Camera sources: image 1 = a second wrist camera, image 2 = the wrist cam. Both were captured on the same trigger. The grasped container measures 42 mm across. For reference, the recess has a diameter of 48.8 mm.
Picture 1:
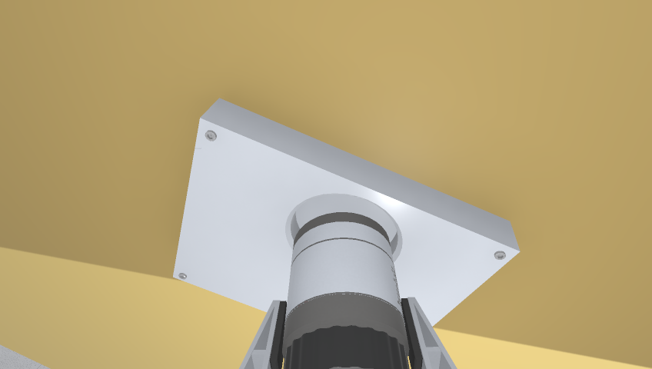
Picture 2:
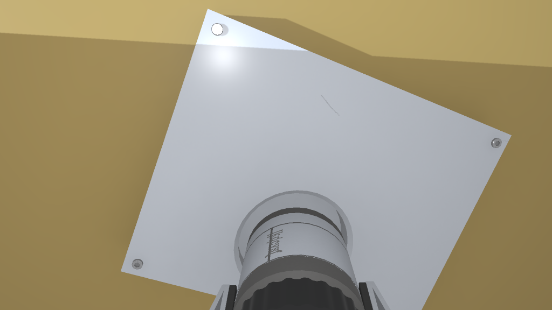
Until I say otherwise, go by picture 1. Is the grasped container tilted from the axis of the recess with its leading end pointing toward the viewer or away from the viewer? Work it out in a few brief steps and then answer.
If it were straight, the grasped container would be seen about 48° from end-on
It's seen about 47° from end-on
Its tail end leans 48 - 47 = 1° toward the viewer, so its leading end points away from the viewer
Answer: Away

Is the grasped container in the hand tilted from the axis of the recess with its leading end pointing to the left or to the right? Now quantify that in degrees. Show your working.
Leading end at (341, 244)
50 mm back along its center line: (345, 357)
If it were straight, that would be at (320, 355)
The difference has a component of 24.5 px to the right
At about 3.05 px/mm, that's 24.5 / 3.05 = 8.0 mm
Its tail end leans asin(8.0 / 50) = 9° that way, so its leading end points to the left
Answer: 9° left

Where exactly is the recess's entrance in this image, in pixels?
(342, 239)

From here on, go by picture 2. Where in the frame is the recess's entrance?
(294, 247)

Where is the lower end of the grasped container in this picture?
(296, 251)

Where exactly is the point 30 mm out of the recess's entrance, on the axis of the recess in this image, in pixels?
(309, 287)

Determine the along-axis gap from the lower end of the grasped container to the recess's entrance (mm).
3.2

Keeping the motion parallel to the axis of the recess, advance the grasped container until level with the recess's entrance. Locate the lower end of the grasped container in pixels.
(294, 247)

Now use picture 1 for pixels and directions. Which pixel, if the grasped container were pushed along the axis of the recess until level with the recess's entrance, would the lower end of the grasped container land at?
(342, 239)

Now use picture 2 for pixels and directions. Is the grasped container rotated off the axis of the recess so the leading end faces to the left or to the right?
Right

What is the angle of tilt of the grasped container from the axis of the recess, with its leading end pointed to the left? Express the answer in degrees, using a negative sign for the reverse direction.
-9
